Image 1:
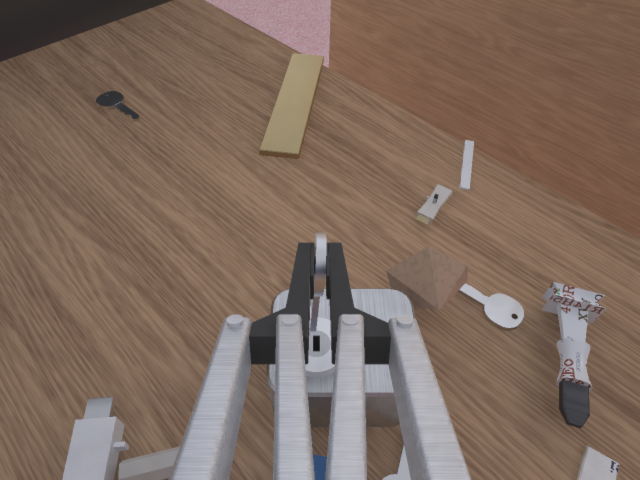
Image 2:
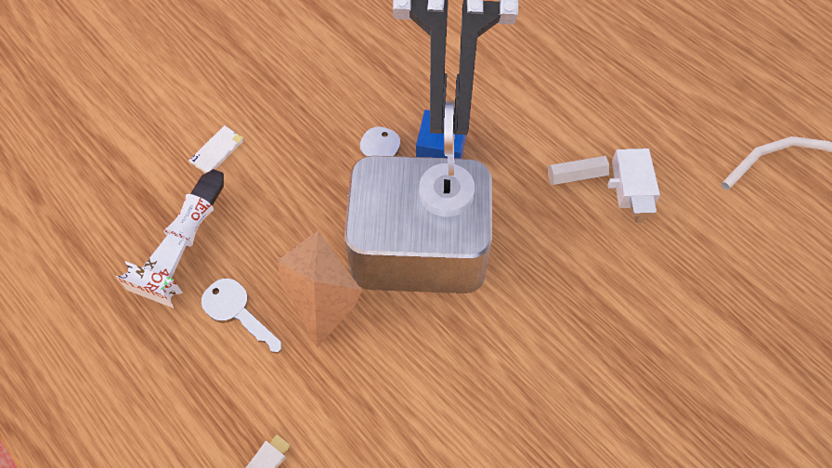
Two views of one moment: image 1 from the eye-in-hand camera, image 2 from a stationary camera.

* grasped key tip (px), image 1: (312, 327)
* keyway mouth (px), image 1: (316, 343)
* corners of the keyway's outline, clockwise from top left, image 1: (312, 335), (319, 335), (319, 351), (312, 351)
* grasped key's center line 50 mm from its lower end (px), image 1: (320, 252)
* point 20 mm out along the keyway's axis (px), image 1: (316, 322)
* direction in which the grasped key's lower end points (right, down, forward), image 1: [-0.07, 0.70, 0.71]
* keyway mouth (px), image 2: (447, 186)
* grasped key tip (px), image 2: (451, 172)
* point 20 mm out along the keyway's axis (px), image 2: (448, 165)
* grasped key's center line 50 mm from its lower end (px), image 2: (449, 120)
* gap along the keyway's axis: 14.3 mm
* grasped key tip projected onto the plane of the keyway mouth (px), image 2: (450, 187)
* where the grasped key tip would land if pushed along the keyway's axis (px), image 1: (312, 342)
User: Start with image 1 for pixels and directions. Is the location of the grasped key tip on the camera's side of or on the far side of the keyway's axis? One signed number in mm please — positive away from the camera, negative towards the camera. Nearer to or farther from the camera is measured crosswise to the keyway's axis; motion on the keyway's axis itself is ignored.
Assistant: 0.6
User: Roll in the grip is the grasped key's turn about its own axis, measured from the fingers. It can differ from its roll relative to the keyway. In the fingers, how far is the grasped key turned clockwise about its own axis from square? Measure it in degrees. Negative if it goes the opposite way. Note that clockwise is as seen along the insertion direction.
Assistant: 0.0
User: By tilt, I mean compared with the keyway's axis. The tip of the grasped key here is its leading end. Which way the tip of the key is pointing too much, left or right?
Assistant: It points too much to the left.
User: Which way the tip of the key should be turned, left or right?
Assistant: It should be turned to the right.
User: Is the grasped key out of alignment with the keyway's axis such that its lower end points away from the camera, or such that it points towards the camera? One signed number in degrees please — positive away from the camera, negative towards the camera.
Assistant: -5.7
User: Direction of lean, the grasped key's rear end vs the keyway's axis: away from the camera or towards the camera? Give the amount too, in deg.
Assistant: away, 5.7°
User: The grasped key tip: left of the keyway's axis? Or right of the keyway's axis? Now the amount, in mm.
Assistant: left, 1.8 mm
